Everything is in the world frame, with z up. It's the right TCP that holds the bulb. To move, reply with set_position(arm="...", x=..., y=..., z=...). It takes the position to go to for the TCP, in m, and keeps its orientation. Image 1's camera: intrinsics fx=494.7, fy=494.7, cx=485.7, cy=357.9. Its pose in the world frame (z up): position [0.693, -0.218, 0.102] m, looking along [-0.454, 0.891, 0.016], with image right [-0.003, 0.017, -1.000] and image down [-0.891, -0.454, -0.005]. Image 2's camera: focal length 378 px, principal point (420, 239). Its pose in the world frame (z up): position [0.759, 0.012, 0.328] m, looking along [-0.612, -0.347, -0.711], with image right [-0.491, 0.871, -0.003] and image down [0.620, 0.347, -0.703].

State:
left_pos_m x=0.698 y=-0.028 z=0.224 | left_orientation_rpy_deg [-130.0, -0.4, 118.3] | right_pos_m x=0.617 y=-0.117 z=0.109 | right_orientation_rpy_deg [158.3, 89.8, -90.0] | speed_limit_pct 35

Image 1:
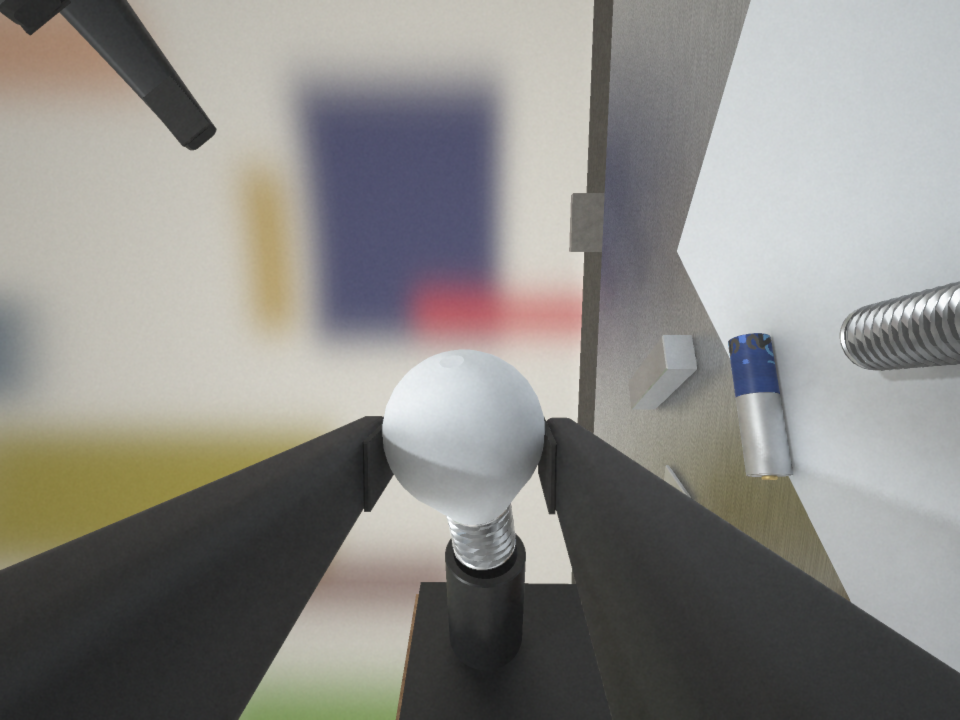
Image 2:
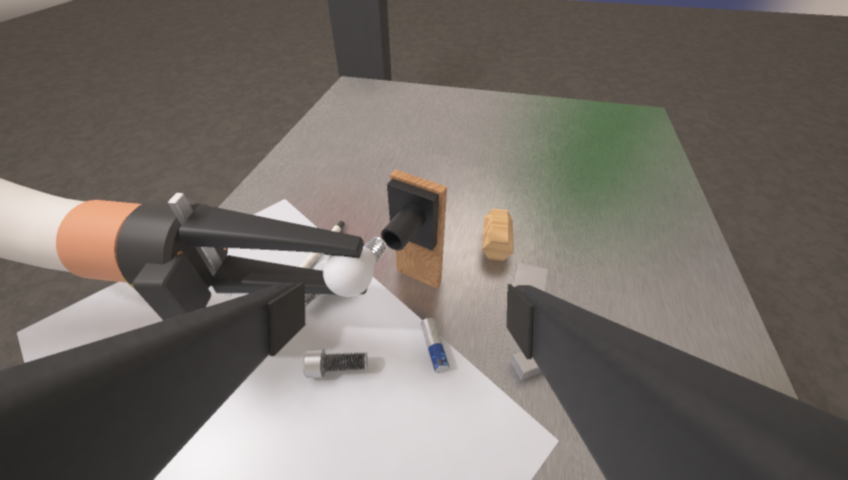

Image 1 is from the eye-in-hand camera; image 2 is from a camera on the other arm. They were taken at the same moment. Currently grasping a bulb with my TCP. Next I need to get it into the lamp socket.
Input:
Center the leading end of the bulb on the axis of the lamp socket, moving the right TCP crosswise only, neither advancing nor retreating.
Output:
set_position(arm="right", x=0.617, y=-0.111, z=0.109)
